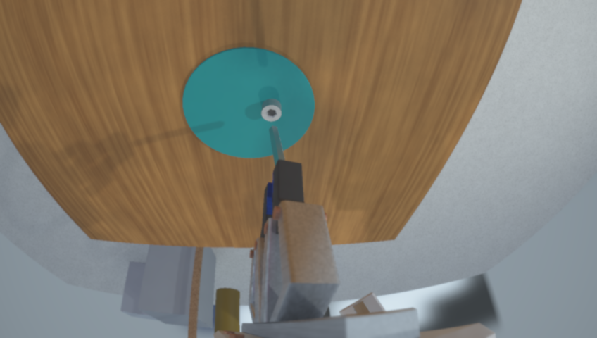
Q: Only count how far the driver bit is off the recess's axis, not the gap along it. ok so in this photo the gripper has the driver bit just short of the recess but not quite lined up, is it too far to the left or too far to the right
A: too far to the right
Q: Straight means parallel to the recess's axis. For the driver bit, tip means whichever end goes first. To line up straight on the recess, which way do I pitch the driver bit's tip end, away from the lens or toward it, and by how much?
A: Toward the lens, 15°
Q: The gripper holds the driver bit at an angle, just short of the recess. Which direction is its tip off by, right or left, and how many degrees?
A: Left, 5 degrees
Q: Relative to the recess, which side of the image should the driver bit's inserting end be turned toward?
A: Right
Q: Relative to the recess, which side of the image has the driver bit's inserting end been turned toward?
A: Left
